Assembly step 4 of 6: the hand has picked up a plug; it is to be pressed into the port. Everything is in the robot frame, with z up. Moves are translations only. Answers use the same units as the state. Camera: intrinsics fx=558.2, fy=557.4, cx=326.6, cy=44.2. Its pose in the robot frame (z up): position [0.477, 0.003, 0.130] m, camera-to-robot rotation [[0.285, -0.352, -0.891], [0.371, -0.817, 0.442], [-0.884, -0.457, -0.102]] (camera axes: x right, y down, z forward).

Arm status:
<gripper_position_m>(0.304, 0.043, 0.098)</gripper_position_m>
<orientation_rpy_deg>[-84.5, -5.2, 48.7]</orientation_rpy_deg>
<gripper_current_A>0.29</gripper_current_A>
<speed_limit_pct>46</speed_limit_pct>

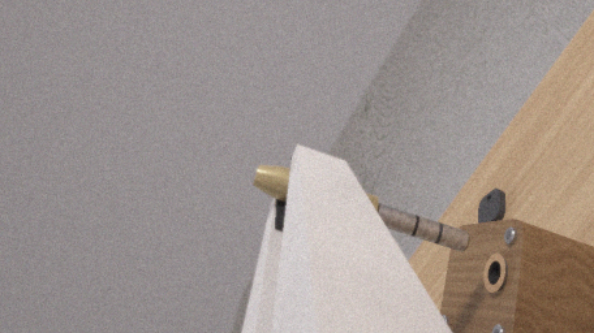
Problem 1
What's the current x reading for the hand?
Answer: 0.304

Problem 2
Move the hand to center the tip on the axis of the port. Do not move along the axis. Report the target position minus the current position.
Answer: (0.000, -0.006, -0.001)

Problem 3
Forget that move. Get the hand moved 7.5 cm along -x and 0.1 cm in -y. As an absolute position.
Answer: (0.229, 0.042, 0.098)
